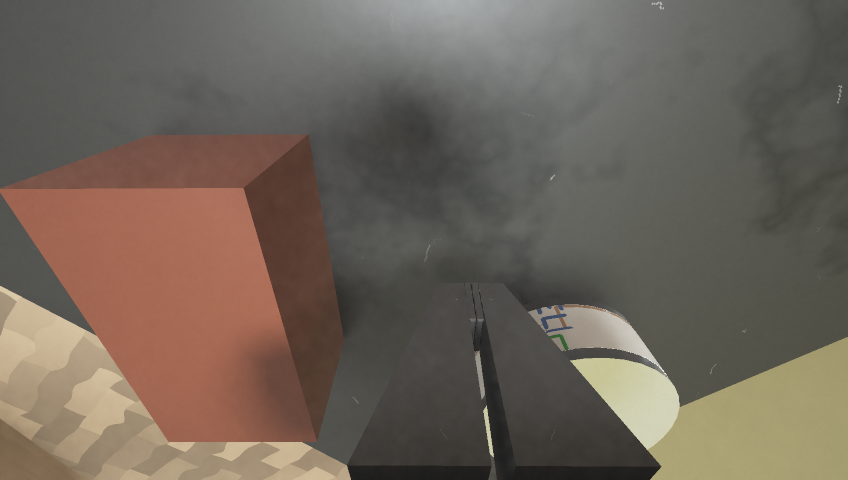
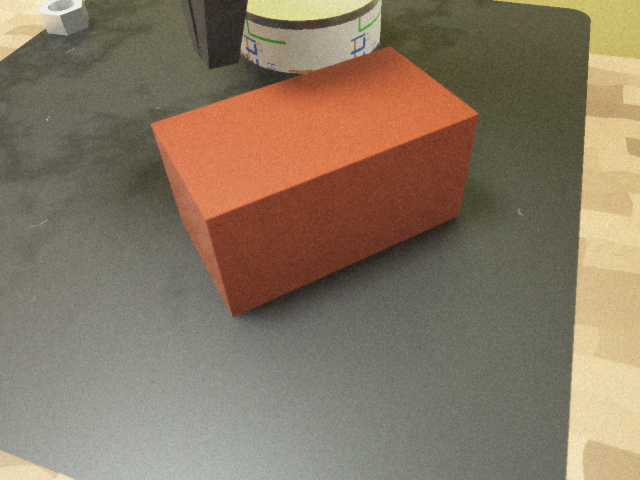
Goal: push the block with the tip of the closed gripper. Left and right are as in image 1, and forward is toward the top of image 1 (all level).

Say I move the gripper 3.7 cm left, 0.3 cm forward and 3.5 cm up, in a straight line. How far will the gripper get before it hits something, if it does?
All the way
